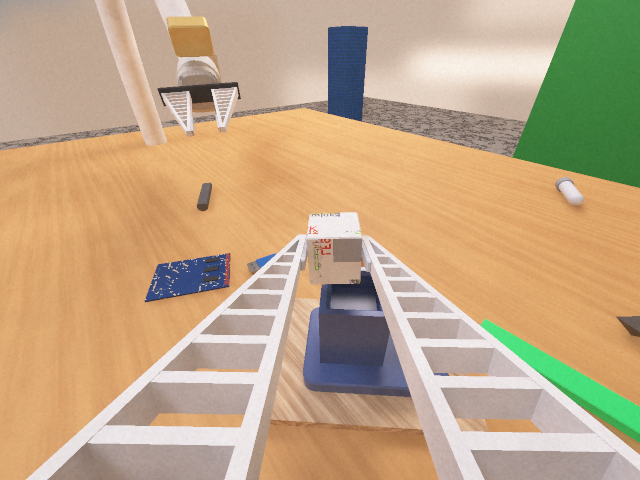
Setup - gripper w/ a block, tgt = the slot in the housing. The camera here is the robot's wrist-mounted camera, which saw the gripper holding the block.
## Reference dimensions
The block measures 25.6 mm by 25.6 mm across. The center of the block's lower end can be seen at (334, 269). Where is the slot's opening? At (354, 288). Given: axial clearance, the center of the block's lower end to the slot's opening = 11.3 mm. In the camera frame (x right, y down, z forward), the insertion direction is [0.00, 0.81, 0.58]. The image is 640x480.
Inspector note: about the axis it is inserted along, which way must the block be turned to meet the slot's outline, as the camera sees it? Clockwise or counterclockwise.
clockwise
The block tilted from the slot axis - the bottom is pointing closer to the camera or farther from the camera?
Closer
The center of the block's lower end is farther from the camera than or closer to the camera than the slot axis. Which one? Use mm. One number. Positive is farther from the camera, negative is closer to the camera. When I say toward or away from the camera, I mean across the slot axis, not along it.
+2.7
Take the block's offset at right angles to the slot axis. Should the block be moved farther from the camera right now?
No
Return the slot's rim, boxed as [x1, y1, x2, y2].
[329, 271, 381, 308]
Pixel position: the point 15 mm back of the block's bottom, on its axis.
(334, 246)
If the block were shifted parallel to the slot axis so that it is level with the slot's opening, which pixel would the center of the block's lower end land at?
(334, 283)
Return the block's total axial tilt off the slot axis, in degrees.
3
